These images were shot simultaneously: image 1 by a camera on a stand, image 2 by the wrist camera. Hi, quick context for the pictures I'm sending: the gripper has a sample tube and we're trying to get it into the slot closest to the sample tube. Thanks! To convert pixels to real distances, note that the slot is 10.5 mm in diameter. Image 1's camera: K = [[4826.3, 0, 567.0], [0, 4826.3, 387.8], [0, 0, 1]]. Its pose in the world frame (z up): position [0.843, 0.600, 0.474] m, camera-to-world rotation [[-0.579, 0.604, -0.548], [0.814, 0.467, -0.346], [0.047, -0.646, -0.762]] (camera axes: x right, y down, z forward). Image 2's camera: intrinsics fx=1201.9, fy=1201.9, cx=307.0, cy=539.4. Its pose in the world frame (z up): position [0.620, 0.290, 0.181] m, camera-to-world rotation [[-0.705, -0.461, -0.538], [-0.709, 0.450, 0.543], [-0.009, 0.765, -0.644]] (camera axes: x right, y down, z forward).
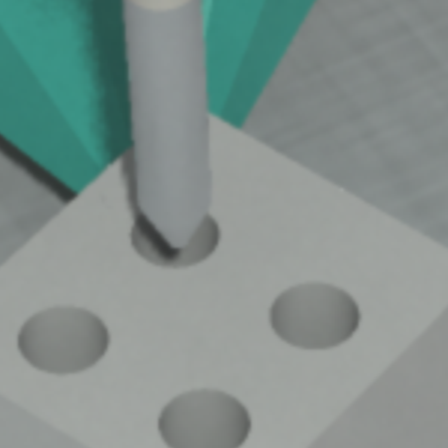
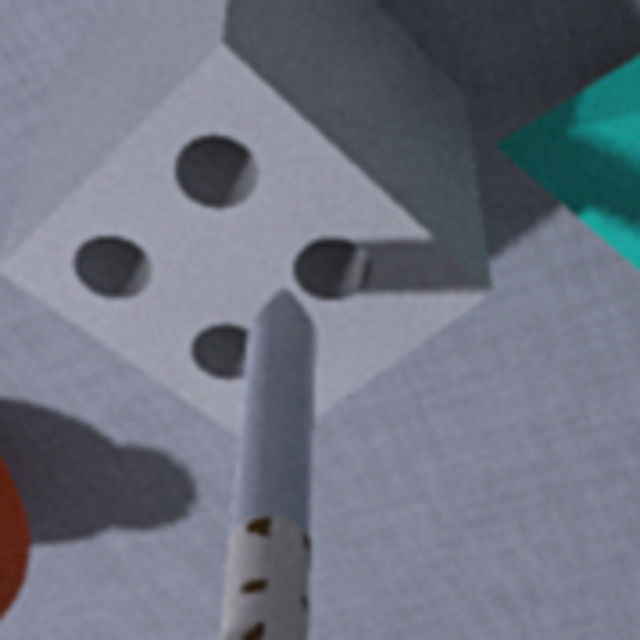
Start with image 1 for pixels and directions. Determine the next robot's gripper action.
Shift the sample tube 6 mm further from the camera. Then push it straight in.
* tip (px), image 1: [178, 241]
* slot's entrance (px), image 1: [175, 234]
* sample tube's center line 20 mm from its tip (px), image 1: [170, 125]
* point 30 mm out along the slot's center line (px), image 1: [171, 56]
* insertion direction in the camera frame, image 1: [-0.05, 0.65, 0.76]
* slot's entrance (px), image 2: [332, 269]
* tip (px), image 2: [284, 295]
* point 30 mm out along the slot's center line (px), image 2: [333, 428]
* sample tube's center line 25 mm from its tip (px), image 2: [277, 426]
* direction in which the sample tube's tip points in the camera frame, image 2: [0.02, -0.74, 0.67]
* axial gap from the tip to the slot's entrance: 6 mm
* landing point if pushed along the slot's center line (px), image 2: [285, 267]
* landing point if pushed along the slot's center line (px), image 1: [179, 274]

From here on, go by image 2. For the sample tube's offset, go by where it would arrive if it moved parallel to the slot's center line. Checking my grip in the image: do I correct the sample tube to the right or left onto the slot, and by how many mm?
Right, 6 mm

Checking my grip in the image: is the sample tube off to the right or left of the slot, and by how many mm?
Left, 6 mm
